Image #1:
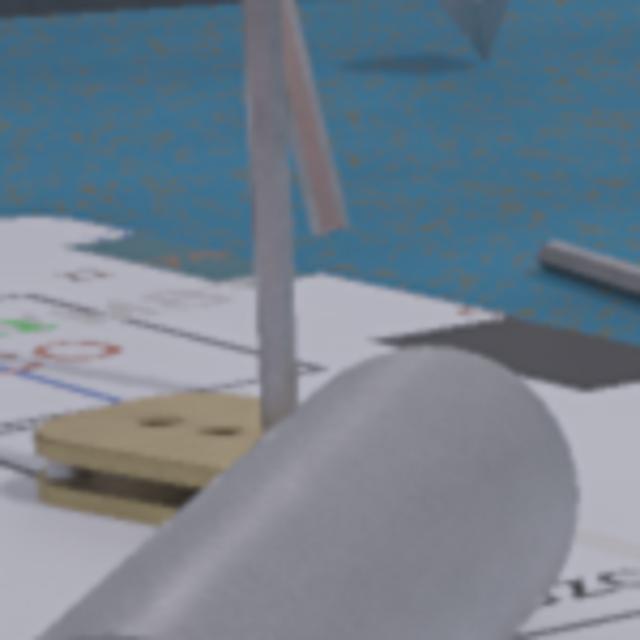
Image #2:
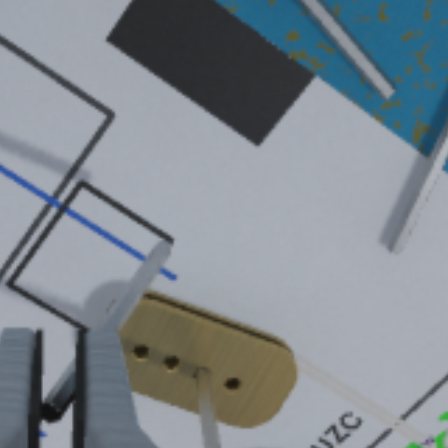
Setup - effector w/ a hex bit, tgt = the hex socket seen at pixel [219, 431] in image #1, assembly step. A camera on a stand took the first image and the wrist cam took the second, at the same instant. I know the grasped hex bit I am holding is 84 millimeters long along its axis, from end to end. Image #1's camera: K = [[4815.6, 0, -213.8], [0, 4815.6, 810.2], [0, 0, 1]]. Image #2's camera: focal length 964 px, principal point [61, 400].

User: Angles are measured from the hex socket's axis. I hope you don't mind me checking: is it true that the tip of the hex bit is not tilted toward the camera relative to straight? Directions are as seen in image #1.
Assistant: No

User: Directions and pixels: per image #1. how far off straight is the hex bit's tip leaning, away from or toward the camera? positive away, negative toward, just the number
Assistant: -12.5°

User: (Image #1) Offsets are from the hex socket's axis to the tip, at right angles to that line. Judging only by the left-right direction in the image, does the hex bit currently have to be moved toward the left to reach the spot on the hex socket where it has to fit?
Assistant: Yes

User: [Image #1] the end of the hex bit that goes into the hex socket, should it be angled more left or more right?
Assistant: left

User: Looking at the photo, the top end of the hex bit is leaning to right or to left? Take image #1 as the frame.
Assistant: left

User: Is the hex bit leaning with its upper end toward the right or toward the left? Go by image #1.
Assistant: Its upper end is leaning toward the left.

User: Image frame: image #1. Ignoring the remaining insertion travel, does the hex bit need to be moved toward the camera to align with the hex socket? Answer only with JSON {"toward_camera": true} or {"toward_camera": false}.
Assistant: {"toward_camera": true}

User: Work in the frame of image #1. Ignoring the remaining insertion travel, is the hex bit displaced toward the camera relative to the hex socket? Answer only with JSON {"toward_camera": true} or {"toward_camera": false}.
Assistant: {"toward_camera": false}
